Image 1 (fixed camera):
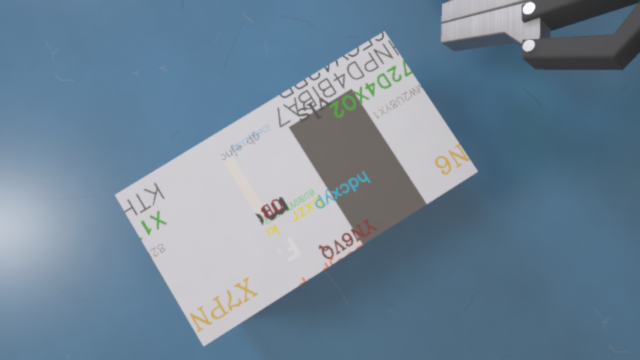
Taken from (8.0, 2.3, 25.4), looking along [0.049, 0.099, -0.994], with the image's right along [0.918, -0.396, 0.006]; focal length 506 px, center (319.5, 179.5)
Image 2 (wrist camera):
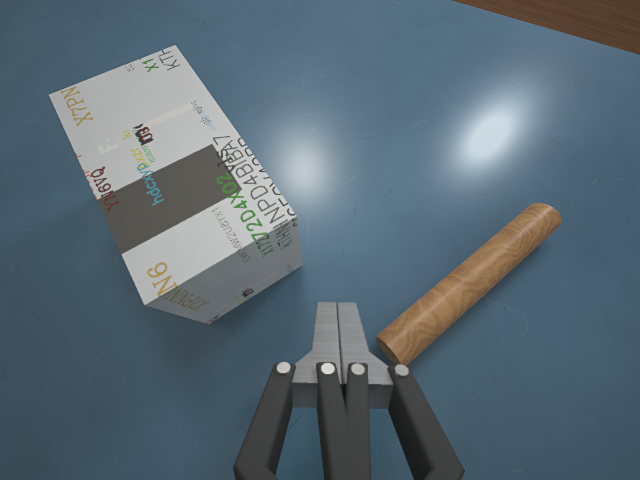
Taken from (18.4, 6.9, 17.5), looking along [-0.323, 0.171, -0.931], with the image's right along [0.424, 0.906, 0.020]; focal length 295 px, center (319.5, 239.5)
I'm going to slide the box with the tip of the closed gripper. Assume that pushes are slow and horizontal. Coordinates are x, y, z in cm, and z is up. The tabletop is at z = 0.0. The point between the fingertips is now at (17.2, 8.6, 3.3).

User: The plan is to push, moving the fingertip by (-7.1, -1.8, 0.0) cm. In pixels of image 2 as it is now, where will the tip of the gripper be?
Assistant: (247, 206)

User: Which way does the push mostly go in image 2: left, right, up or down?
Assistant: up

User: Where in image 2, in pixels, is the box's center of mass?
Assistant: (192, 191)

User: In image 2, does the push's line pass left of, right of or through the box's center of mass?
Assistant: Right of it

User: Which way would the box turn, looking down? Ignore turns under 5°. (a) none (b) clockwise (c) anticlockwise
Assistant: c

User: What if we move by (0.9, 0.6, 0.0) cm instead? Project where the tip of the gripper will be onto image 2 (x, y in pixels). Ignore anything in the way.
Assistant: (357, 326)

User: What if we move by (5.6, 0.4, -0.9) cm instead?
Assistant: (398, 429)
